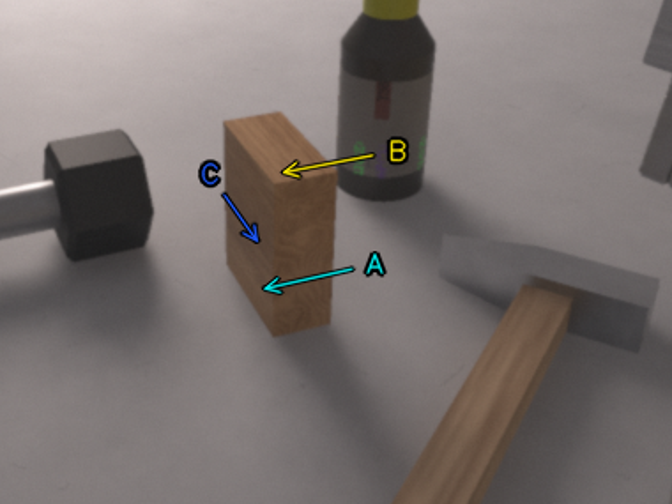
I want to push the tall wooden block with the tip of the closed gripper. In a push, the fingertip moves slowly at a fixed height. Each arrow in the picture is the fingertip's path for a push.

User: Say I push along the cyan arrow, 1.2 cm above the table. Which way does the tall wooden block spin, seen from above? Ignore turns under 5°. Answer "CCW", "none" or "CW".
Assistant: CW

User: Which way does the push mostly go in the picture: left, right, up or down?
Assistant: left
